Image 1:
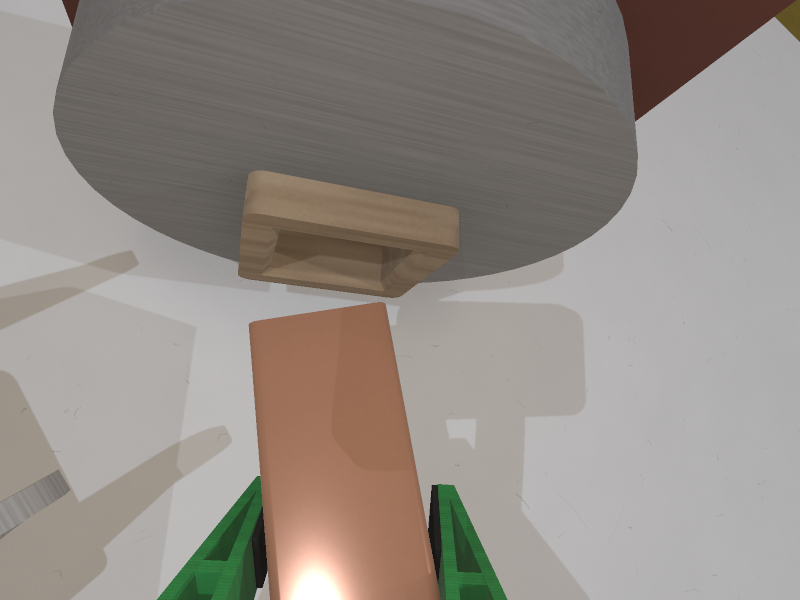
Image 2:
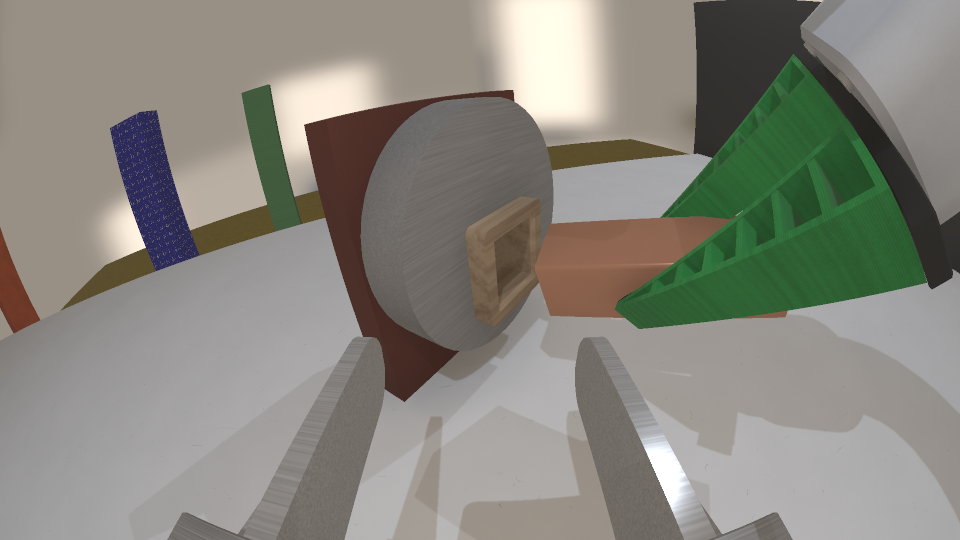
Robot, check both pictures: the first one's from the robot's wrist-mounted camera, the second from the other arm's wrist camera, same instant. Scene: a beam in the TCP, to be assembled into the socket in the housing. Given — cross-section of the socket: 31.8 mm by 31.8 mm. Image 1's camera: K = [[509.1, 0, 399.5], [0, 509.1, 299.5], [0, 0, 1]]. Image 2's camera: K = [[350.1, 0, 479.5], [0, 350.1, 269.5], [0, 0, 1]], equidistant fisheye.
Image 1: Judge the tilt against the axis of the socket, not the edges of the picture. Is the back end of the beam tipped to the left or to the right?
right
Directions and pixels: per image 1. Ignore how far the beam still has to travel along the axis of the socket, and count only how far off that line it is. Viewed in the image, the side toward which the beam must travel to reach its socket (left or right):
Right
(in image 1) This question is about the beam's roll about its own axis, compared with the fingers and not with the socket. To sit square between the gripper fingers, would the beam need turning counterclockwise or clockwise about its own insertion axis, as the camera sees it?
Counterclockwise
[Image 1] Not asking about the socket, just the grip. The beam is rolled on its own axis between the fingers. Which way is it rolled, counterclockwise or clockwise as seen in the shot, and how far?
Clockwise, 2°
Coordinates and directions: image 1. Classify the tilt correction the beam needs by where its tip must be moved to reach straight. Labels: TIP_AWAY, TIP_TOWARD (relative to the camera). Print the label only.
TIP_TOWARD
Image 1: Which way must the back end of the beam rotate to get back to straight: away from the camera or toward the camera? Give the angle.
Away from the camera, 8°
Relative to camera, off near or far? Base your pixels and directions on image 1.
Near
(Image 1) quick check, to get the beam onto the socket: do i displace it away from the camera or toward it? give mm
away from the camera, 1.7 mm
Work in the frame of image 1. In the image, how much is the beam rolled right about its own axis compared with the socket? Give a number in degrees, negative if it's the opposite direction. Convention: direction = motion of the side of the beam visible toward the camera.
-15
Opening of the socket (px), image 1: (337, 264)
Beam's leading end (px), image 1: (323, 333)
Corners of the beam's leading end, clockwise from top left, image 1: (246, 322), (386, 300), (383, 342), (272, 360)
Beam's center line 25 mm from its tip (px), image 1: (337, 438)
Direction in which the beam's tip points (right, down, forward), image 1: [-0.18, -0.91, 0.36]
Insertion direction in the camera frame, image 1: [0.04, -0.96, 0.26]
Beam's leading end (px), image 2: (551, 269)
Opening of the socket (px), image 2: (517, 261)
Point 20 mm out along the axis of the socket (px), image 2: (556, 270)
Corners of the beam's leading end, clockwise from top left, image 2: (550, 221), (564, 271), (550, 318), (534, 267)
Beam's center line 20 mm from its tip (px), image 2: (595, 268)
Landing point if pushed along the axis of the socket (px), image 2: (515, 260)
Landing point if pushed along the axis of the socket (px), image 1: (329, 261)
